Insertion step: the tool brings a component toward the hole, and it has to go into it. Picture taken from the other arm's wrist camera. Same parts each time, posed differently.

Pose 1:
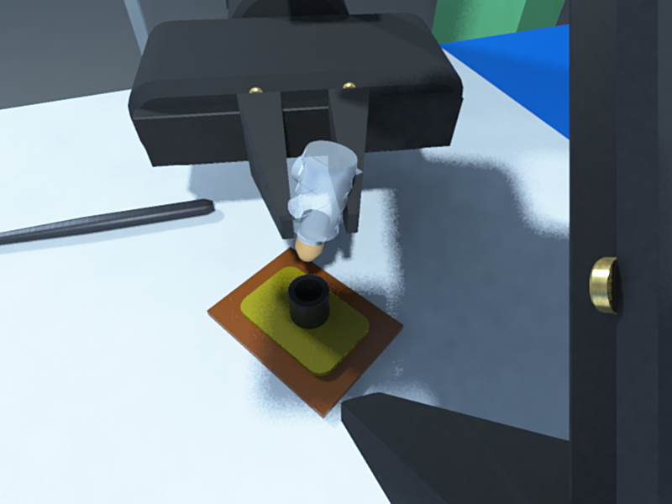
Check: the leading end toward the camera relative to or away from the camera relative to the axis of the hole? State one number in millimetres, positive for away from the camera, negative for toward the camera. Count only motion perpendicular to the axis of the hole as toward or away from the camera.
0.5
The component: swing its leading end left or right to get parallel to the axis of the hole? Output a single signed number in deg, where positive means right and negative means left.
13
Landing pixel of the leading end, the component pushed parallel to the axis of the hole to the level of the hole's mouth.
(308, 289)
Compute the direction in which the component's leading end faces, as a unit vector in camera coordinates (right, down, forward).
[-0.23, 0.74, 0.63]

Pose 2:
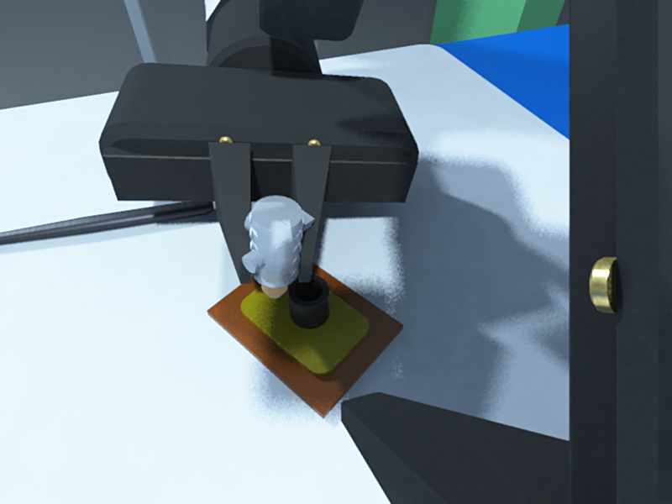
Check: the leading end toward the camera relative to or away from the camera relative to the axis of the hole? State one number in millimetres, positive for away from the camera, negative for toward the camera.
-1.5
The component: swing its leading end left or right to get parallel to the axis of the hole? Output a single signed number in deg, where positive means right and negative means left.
7
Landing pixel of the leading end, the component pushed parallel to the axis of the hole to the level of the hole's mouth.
(275, 297)
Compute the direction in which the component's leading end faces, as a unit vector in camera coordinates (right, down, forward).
[-0.13, 0.67, 0.73]

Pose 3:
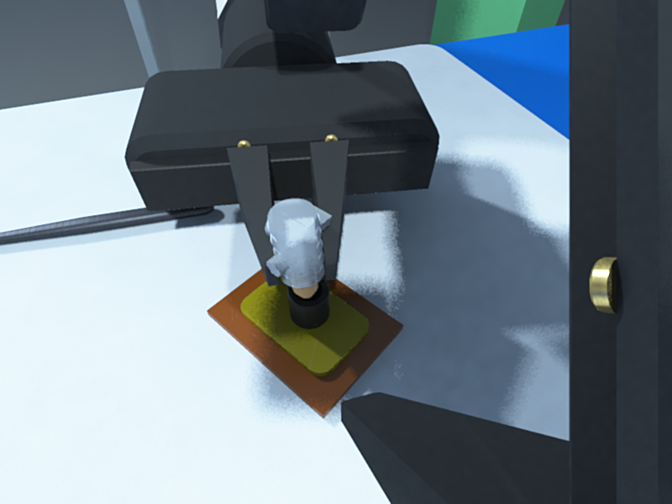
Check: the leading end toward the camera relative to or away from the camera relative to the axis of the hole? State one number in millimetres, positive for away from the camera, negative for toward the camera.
-1.6
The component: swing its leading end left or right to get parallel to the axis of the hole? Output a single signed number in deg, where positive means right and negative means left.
-4
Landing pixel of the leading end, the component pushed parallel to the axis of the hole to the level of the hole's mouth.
(306, 293)
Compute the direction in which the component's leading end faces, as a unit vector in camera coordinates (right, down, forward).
[0.05, 0.67, 0.74]

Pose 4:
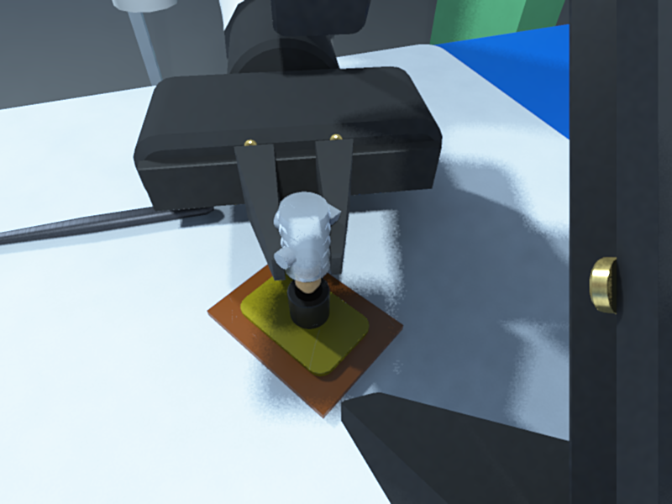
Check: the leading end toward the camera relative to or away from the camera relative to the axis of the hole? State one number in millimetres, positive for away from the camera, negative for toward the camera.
0.0
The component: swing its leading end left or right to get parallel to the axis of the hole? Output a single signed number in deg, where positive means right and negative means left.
0
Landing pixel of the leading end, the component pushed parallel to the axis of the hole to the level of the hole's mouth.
(308, 290)
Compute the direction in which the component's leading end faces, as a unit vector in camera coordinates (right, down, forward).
[-0.02, 0.67, 0.74]

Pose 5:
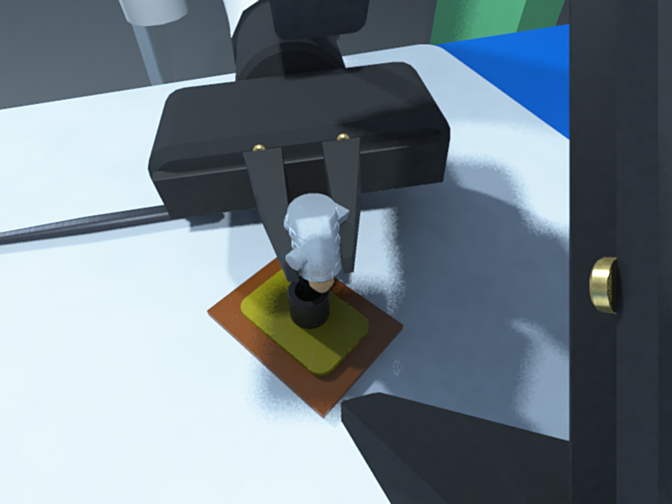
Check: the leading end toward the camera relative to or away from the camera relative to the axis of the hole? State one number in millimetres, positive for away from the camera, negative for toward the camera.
0.9
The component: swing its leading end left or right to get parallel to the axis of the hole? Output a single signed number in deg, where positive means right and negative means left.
-4
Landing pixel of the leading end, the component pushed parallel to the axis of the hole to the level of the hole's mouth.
(322, 287)
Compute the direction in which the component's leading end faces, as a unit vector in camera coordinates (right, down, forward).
[0.06, 0.67, 0.74]
